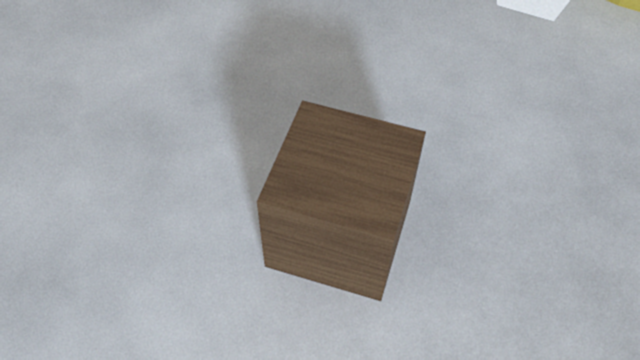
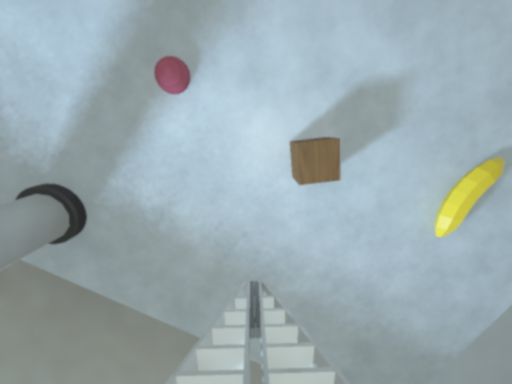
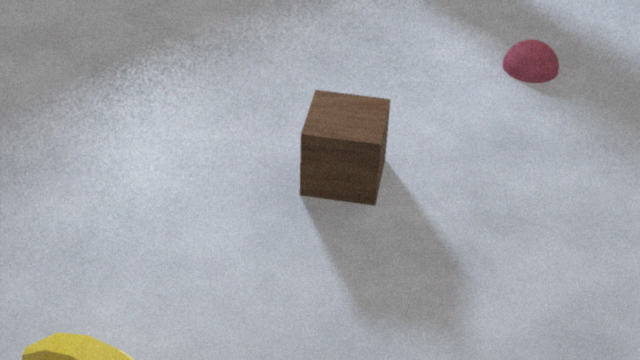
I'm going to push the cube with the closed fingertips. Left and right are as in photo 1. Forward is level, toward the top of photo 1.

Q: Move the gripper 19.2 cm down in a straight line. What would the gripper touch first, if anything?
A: Nothing
